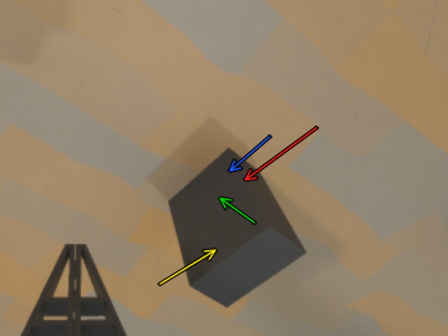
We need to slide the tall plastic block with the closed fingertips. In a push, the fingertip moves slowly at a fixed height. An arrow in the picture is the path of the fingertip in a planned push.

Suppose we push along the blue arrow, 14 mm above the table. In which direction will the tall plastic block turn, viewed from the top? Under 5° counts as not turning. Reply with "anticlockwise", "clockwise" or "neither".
anticlockwise
